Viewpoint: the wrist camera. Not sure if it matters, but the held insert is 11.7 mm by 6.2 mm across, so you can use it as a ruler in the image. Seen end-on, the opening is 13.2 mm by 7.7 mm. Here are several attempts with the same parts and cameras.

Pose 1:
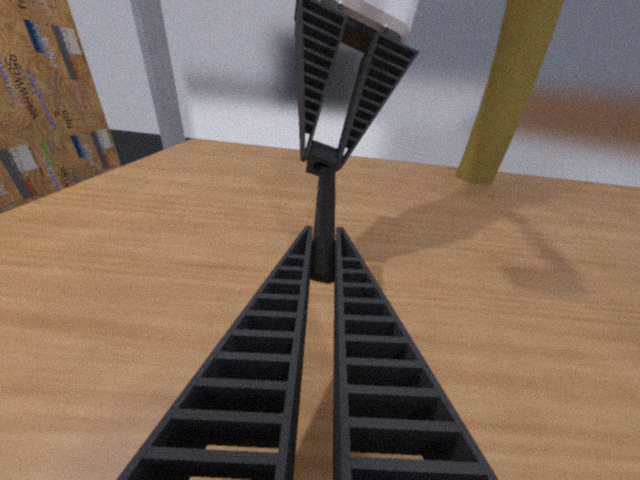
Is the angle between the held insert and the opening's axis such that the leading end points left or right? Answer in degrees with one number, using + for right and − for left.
2
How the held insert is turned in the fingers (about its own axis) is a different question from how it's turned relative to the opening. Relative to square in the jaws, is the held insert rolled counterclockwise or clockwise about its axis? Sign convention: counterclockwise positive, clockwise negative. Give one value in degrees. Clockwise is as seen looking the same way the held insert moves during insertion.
-16
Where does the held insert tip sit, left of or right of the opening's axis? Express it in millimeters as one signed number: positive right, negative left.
4
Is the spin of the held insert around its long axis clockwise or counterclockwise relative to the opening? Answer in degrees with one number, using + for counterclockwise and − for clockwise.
2
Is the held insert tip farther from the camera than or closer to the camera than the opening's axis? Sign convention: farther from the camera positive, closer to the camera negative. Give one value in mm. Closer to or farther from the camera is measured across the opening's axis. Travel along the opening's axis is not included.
1
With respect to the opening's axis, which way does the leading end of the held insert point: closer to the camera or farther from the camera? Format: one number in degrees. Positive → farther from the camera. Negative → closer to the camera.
-3
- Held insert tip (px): [327, 171]
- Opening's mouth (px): [321, 167]

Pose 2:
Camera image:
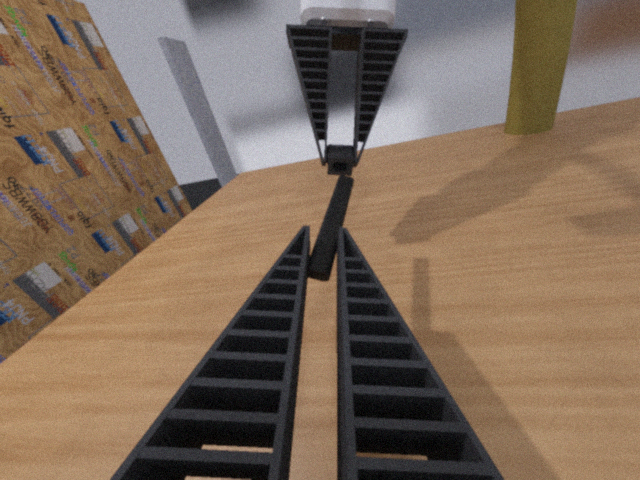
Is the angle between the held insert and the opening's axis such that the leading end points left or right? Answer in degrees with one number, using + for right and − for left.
10
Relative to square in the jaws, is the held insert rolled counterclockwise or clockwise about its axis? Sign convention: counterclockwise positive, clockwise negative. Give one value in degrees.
-6
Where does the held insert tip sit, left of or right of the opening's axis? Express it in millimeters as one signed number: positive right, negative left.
4
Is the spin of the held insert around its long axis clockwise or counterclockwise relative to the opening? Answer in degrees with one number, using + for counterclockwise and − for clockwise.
-6
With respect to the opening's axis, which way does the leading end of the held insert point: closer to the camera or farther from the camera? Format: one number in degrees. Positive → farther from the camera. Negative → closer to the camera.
2
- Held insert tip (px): [346, 180]
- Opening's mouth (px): [340, 166]

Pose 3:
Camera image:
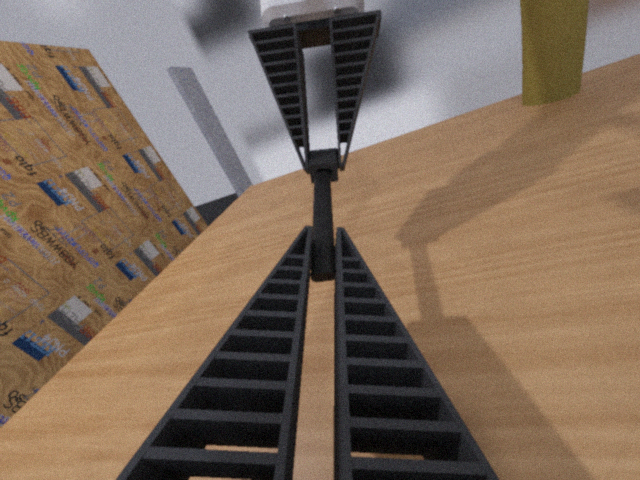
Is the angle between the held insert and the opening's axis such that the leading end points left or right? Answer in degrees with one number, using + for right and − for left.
-2
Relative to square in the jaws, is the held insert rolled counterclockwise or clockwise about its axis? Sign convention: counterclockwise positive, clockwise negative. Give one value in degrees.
14
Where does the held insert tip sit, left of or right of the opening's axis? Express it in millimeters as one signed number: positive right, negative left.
-1
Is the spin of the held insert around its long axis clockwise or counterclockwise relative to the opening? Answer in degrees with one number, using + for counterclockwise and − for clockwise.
5
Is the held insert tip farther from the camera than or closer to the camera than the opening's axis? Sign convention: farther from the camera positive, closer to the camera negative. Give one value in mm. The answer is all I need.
1
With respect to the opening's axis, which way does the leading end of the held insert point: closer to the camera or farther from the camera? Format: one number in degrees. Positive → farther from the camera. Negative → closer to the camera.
-1
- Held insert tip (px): [322, 175]
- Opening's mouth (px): [323, 173]

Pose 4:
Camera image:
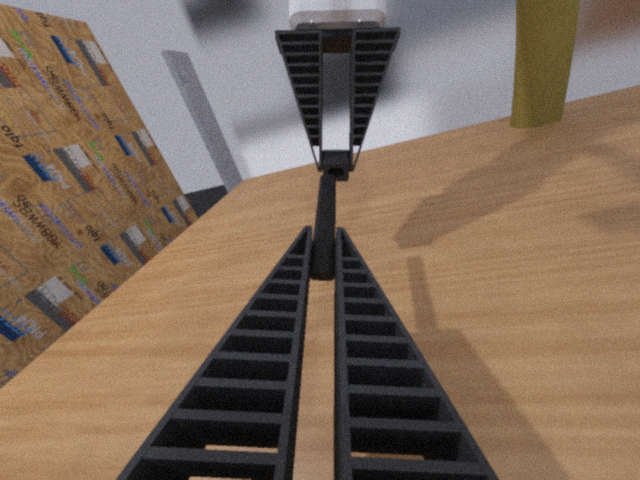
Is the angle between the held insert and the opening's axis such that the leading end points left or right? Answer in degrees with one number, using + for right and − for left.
1
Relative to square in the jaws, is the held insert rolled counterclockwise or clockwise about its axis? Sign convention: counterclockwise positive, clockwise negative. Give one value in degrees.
0
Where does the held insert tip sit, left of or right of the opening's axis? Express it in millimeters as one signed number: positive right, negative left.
-6
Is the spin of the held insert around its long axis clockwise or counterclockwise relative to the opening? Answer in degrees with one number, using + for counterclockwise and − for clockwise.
-3
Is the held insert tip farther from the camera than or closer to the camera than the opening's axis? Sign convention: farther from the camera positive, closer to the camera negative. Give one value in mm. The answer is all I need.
-2
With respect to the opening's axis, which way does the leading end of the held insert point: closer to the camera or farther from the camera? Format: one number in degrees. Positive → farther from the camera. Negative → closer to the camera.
0
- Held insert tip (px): [328, 178]
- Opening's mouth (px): [335, 172]

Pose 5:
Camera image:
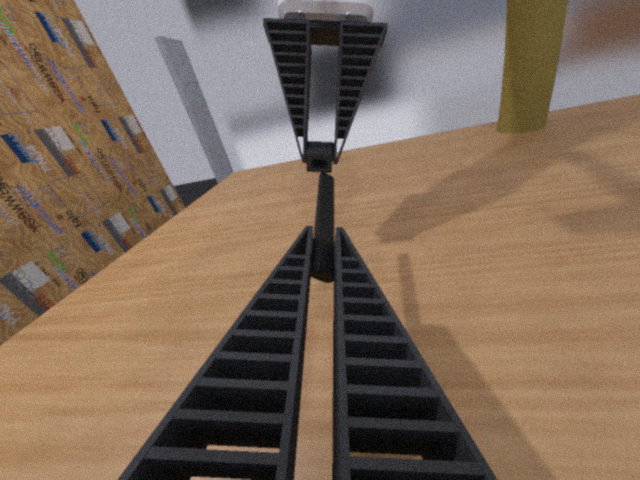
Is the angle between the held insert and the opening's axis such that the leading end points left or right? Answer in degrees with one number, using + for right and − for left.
0
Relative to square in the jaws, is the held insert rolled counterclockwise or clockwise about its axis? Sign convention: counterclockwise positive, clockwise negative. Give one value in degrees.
-29
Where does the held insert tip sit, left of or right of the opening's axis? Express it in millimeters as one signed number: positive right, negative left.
6
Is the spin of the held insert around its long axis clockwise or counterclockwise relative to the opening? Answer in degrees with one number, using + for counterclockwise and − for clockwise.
-29
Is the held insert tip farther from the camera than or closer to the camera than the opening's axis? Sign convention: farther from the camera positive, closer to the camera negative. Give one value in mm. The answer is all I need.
2
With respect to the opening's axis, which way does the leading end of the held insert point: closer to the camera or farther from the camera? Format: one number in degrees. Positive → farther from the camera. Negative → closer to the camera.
0
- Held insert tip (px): [326, 177]
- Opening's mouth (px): [319, 163]
